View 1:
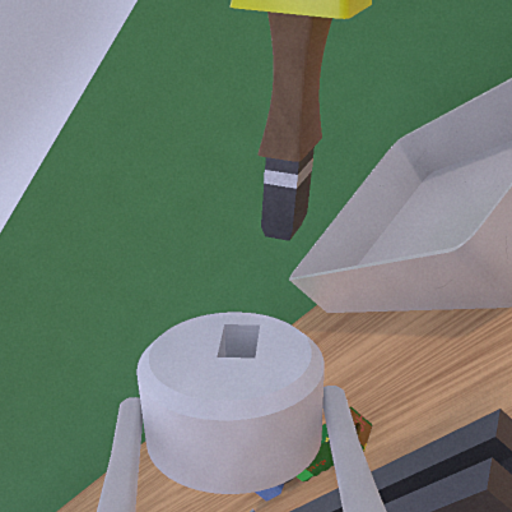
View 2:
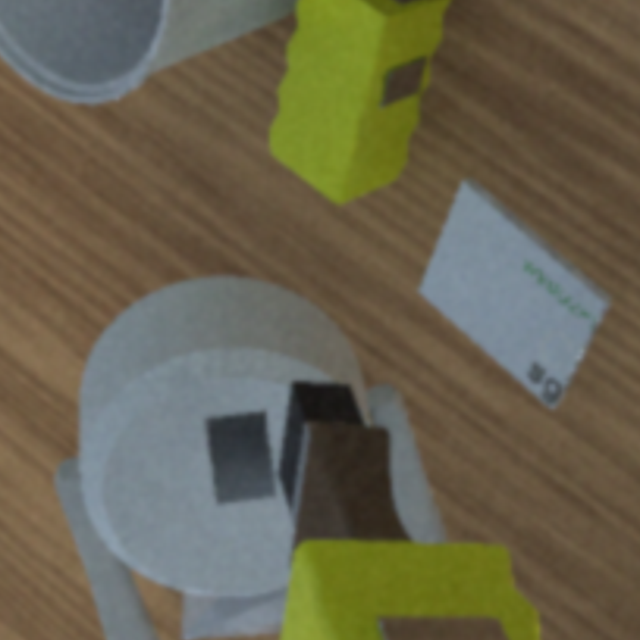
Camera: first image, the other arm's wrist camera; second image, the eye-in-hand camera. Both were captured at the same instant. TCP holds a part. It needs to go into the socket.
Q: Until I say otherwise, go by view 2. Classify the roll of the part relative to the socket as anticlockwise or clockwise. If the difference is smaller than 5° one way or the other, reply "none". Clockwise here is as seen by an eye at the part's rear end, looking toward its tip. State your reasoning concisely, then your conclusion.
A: Across its tip, its midline runs from (286, 417) to (331, 419)
Matched to the socket, that would run from (286, 422) to (332, 414)
So it's rolled about 14° clockwise
Final answer: Clockwise
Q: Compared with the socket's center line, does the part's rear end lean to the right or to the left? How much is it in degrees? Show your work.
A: Tip at (309, 418)
30 mm back along its center line: (377, 611)
If it were straight, that would be at (347, 624)
The difference has a component of 31.9 px to the right
At about 12.92 px/mm, that's 31.9 / 12.92 = 2.5 mm
Its rear end leans asin(2.5 / 30) = 5° that way, so its tip points to the left
Final answer: 5° right
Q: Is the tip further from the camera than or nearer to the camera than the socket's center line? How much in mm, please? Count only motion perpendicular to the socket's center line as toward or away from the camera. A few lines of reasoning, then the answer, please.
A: View 2: tip at (309, 418), socket at (241, 458)
View 1: tip at (283, 230), socket at (239, 340)
Let g be the gap along the axis, d the offset away from view 2's camera, and s the offset to the right in view 2
s ≈ 6.9 mm
In view 2 it looks -2.9 mm out along the axis: 0.55 g + 0.84 d - 0.03 s = -2.9
In view 1 it looks 17.8 mm out along the axis: 0.85 g - 0.52 d - 0.05 s = 17.8
Solving: g = 13.8 mm, d = -12.3 mm
Final answer: 12.3 mm nearer
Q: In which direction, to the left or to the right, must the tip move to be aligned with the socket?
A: Left
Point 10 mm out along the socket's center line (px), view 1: (237, 285)
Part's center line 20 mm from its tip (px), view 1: (294, 105)
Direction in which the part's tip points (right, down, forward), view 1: [-0.04, 0.83, 0.56]
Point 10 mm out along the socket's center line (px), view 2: (248, 515)
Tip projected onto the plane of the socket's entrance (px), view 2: (295, 341)
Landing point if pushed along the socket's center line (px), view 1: (283, 304)
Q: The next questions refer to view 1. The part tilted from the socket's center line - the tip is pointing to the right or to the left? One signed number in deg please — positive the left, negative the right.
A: +5
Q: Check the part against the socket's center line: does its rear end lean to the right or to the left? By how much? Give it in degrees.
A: 5° right
